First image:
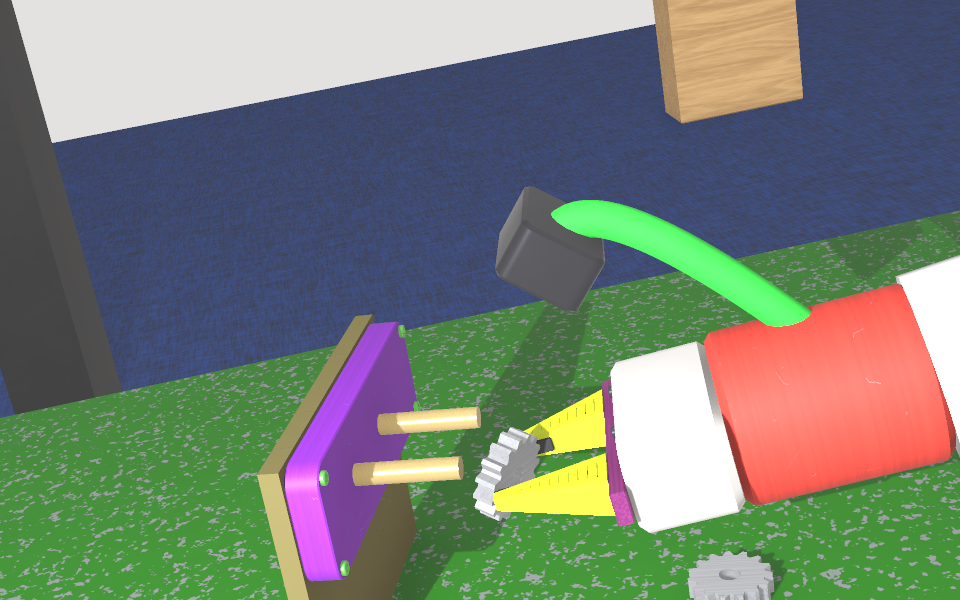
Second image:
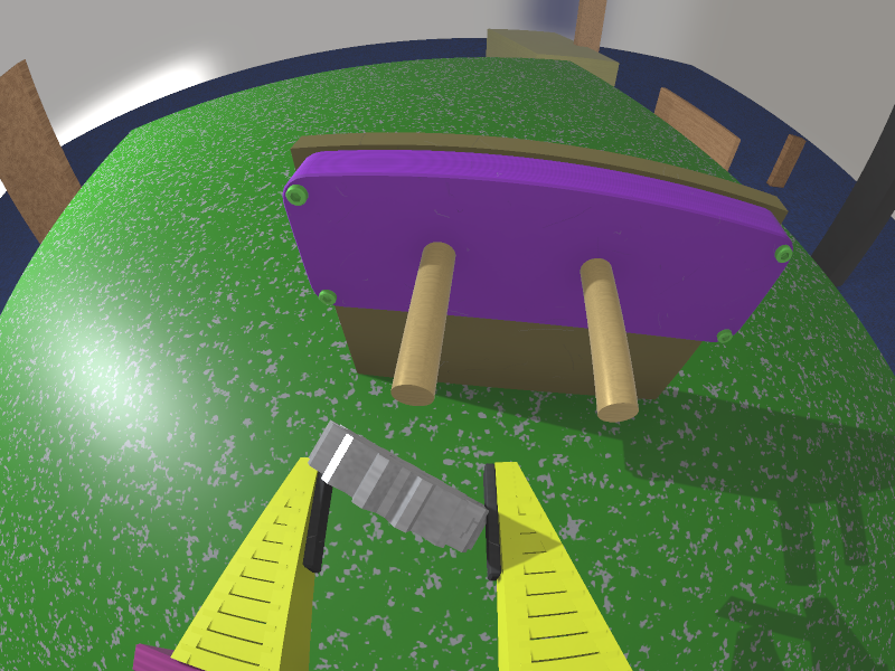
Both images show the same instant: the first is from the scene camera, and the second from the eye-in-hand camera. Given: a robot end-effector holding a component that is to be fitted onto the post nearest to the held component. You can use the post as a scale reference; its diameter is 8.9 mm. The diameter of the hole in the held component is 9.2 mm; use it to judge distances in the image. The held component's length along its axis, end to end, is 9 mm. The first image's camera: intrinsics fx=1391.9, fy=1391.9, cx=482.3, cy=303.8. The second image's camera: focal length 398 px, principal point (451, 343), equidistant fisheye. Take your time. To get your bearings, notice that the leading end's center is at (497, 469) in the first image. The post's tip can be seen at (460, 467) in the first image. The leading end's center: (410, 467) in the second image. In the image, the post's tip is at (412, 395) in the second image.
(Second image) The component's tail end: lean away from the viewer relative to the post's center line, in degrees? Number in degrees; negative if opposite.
20
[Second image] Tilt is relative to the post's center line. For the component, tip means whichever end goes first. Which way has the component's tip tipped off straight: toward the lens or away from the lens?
Toward the lens, by 20°.
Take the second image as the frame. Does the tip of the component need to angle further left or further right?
Further left
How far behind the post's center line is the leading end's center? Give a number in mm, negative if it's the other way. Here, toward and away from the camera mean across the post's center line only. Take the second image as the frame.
2.6
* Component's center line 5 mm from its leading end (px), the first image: (508, 474)
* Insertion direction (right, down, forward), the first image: [-0.97, 0.09, 0.21]
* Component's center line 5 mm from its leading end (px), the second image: (397, 489)
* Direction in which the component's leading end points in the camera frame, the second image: [0.48, -0.83, 0.27]
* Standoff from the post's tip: 14.0 mm
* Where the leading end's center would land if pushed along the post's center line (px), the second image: (421, 403)
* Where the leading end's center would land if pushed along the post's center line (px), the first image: (462, 472)
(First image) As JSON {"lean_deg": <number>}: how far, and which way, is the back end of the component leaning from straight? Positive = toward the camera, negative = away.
{"lean_deg": 13}
